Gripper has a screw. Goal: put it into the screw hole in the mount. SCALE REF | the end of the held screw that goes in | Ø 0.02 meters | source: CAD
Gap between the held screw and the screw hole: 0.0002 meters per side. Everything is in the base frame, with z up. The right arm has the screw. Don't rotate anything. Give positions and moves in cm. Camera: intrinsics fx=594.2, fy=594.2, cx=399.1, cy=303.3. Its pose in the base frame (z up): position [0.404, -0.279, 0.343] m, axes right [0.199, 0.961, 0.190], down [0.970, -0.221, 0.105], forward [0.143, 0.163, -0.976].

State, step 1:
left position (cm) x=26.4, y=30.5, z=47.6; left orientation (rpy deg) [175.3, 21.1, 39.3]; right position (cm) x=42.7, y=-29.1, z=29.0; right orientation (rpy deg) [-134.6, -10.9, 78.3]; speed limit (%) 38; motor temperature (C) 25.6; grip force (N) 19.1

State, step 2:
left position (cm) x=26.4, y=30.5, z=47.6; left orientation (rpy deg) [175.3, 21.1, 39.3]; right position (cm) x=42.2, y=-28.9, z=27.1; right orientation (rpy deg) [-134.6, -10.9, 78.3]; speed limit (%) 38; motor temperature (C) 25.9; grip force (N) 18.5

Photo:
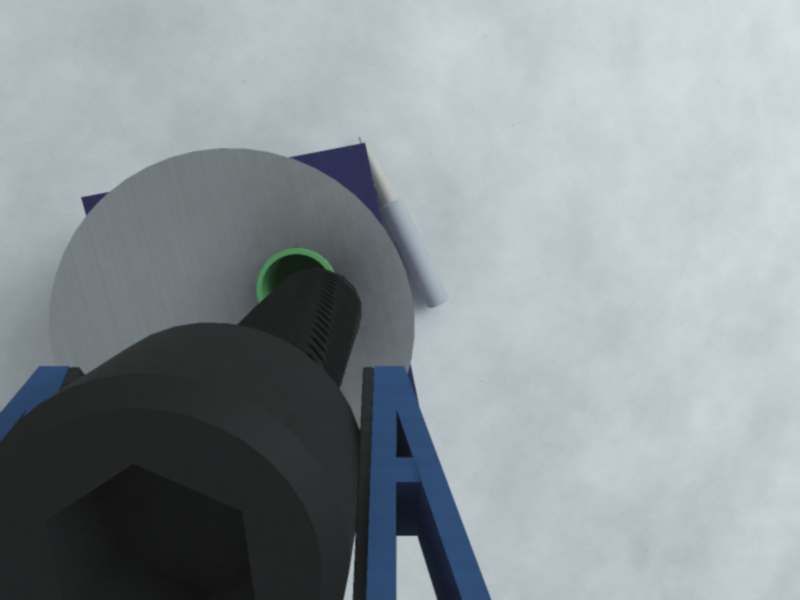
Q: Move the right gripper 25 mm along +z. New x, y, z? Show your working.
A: Now at x=42.2, y=-28.9, z=27.1
Move by x=0.0, y=0.0, z=2.5
x: 42.2 + 0.0 = 42.2
y: -28.9 + 0.0 = -28.9
z: 27.1 + 2.5 = 29.6
Answer: x=42.2, y=-28.9, z=29.6
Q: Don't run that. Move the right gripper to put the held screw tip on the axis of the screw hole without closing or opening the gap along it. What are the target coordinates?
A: x=42.0, y=-29.5, z=27.1
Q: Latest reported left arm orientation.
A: [175.3, 21.1, 39.3]
